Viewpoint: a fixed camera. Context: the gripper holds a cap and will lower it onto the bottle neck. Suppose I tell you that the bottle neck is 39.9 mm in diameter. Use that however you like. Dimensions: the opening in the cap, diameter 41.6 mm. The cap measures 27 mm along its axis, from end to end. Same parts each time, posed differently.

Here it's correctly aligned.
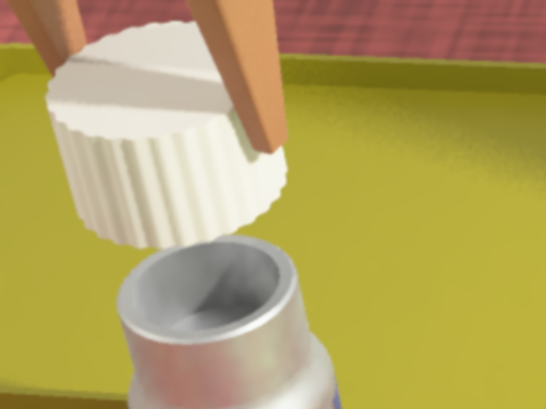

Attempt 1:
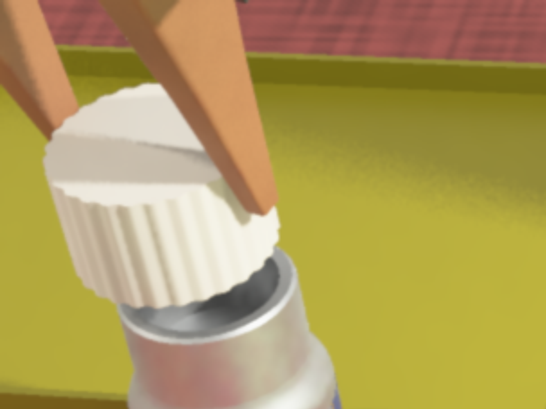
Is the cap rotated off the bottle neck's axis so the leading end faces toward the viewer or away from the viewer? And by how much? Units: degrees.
Away, 1.5 degrees
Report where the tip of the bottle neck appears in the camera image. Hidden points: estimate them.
(206, 285)
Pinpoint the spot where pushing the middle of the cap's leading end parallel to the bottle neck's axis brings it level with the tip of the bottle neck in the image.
(185, 277)
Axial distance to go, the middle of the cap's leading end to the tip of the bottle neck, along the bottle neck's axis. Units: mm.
9.3 mm

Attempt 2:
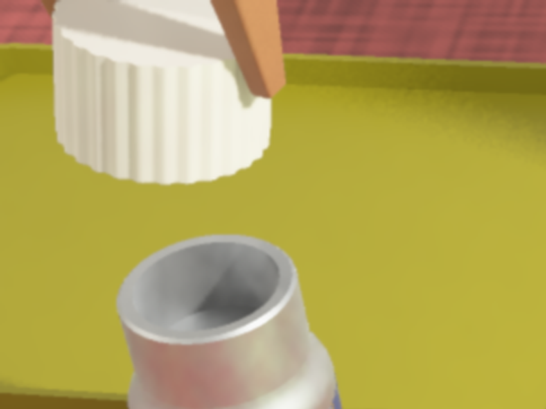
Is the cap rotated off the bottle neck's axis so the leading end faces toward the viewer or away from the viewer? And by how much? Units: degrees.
Toward, 2.5 degrees
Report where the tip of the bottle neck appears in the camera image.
(206, 285)
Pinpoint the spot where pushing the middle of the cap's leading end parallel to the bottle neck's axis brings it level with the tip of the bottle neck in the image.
(194, 256)
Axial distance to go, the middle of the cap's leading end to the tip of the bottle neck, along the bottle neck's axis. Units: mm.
33.1 mm

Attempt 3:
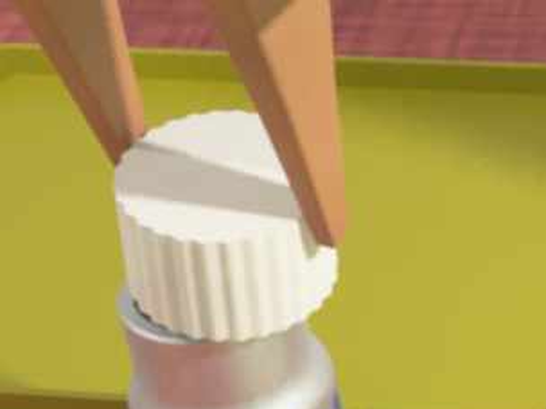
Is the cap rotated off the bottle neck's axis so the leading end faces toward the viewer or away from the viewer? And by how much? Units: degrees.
Away, 5.2 degrees
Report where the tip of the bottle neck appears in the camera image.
(206, 285)
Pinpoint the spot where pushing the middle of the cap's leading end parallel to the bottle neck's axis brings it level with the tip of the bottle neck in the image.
(237, 289)
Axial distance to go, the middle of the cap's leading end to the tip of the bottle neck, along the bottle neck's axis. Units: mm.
4.6 mm

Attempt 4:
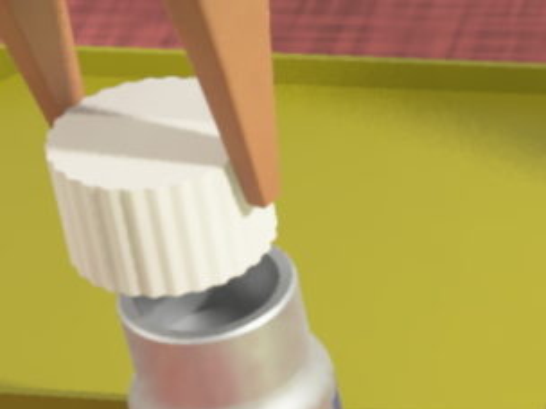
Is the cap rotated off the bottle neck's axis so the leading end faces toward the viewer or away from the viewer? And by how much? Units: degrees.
Toward, 1.0 degrees
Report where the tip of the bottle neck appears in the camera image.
(206, 285)
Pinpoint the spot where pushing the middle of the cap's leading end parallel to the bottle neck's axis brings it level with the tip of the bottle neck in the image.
(183, 277)
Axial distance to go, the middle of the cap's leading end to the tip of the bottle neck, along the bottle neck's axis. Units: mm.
10.9 mm

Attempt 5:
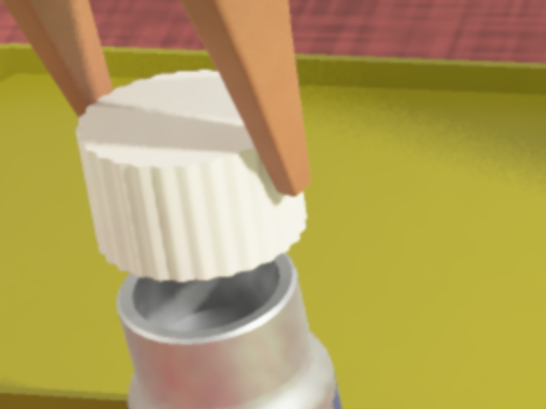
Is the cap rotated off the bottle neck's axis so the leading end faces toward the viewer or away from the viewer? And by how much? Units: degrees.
Toward, 5.4 degrees
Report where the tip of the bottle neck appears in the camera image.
(206, 285)
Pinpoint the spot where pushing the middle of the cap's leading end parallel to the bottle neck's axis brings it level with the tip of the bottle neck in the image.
(214, 277)
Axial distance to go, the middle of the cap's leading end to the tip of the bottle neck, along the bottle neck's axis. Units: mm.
13.3 mm
